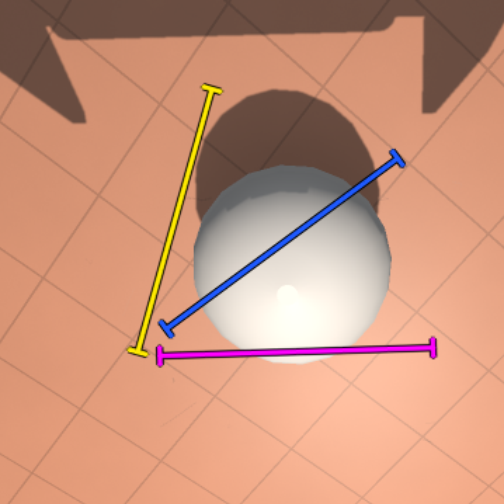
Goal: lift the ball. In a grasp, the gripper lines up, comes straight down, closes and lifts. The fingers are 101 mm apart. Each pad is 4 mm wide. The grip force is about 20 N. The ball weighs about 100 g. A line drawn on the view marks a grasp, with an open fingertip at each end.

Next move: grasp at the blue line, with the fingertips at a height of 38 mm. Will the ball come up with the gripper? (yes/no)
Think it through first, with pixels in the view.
Open fingertips: (166, 328) and (397, 158)
Way in: clear.
The fingers overlap it by 30 mm from their tips.
Width at the pads: 66 mm
Once gripped, the pads press on it about 20° from head-on.
Weight: about 100 g
Center of mass: (292, 266), 9 mm horizontally from the middle of where it's gripped
The pads can hold that.
Answer: yes
